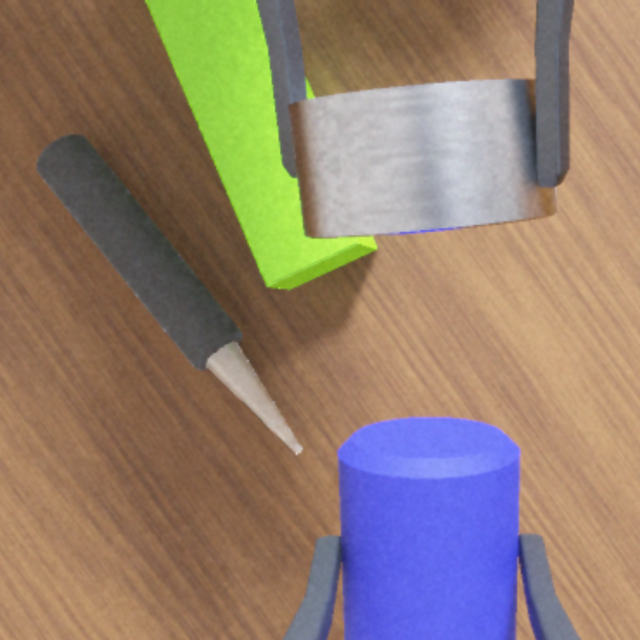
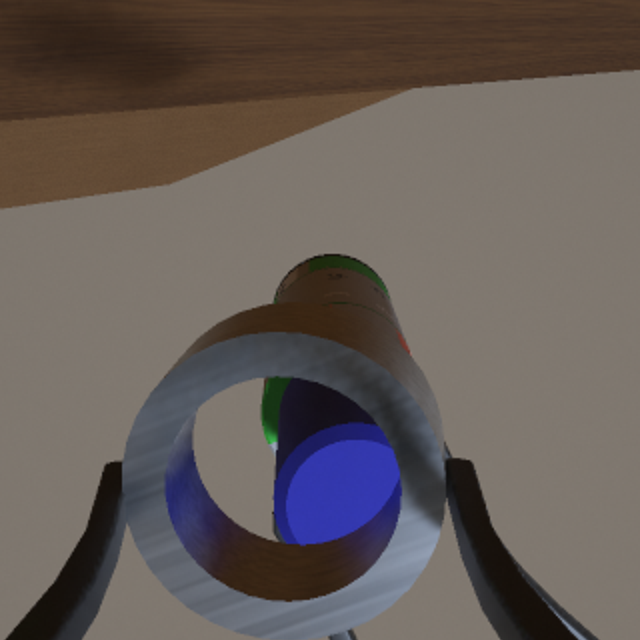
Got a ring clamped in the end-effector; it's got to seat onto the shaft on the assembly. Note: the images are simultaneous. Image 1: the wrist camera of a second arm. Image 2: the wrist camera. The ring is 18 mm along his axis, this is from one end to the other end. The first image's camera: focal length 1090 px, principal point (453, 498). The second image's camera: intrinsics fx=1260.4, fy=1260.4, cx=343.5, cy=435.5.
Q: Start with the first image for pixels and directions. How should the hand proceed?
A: Tilt the ring's back end 5° to the right and 2° nearer to the camera, pivoting on its leading end. Move the ring 19.7 mm nearer to the camera. Then slide it straight on.
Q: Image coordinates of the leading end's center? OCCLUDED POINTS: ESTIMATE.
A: (430, 225)
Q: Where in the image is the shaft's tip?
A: (429, 436)
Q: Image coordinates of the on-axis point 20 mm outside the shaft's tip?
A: (428, 290)
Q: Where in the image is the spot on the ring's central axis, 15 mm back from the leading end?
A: (420, 117)
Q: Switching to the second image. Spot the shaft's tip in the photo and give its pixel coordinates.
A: (355, 506)
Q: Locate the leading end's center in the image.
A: (298, 445)
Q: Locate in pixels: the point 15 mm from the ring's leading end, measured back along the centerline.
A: (285, 483)
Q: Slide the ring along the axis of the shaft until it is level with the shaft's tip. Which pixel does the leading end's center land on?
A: (298, 393)
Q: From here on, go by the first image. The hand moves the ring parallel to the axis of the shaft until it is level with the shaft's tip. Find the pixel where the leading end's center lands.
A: (431, 402)
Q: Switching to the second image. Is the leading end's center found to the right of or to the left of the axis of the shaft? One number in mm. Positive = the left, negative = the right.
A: 7.4
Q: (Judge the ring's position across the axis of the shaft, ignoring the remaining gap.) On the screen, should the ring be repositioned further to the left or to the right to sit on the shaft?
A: It should be repositioned further to the right.
